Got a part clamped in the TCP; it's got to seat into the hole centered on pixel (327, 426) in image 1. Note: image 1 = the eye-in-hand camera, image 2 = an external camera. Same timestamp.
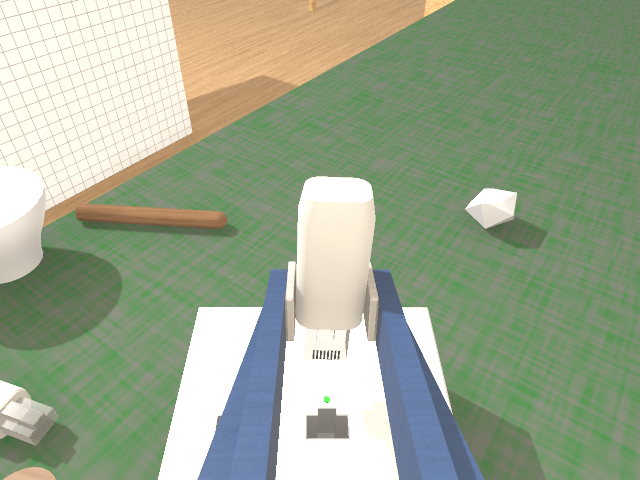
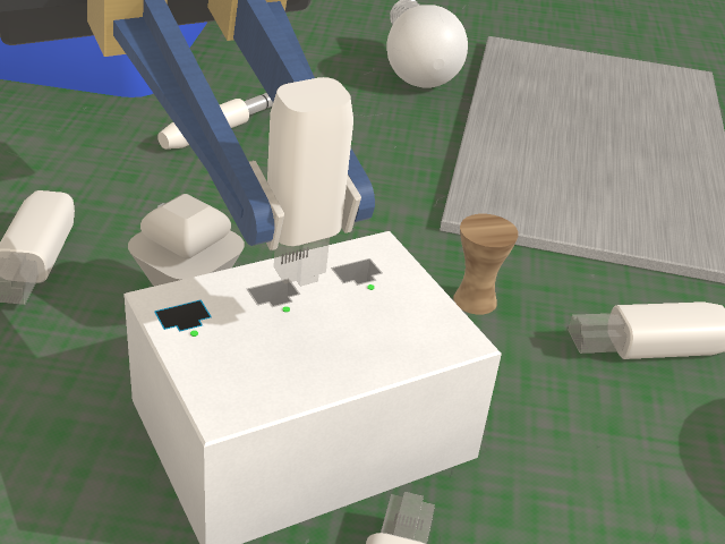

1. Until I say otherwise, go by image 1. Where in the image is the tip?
x=325, y=351
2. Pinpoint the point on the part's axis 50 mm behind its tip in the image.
x=337, y=199
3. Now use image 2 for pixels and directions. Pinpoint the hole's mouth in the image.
x=273, y=291
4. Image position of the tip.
x=299, y=270
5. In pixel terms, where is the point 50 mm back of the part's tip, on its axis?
x=313, y=104
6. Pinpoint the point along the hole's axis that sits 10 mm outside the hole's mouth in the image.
x=274, y=262
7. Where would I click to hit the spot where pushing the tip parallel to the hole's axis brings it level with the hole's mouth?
x=296, y=321
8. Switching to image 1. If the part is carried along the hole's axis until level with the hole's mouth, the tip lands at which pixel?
x=324, y=383
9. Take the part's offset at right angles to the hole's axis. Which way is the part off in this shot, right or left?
It's off to the left.
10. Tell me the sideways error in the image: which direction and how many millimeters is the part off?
Left, 1.3 mm
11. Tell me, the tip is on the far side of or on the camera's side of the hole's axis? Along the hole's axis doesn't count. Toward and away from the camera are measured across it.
far side
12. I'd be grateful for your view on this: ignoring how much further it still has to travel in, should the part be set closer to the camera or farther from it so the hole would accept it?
closer
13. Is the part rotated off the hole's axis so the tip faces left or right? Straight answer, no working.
left
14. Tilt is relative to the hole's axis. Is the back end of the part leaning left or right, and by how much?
Right, 2°
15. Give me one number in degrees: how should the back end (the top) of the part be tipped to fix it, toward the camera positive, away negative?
+6°
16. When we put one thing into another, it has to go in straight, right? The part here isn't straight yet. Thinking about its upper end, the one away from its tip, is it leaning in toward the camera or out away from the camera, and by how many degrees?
Out away from the camera, 6 degrees.
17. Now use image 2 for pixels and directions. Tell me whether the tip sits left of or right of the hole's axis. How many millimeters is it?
right, 6.7 mm
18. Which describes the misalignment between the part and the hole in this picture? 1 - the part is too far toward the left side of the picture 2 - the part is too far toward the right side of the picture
2
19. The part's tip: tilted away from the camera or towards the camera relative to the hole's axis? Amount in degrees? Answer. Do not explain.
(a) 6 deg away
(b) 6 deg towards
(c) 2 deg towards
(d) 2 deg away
a
